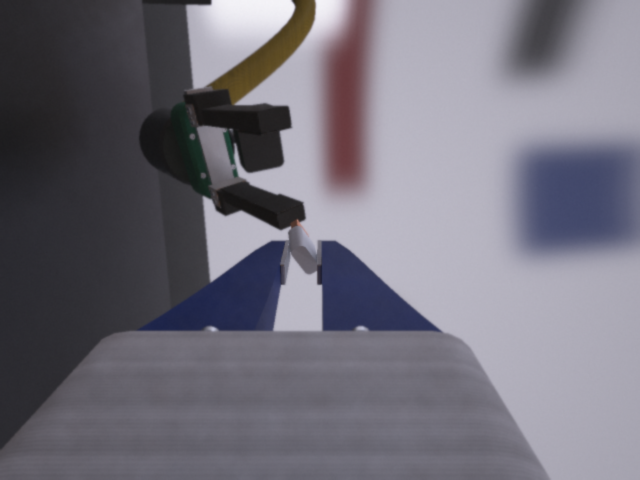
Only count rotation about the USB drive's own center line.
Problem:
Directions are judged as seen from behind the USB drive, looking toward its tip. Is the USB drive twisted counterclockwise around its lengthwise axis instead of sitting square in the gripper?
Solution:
yes
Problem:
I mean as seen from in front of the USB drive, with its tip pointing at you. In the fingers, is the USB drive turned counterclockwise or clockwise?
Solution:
clockwise
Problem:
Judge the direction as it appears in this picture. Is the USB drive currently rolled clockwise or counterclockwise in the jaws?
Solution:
counterclockwise
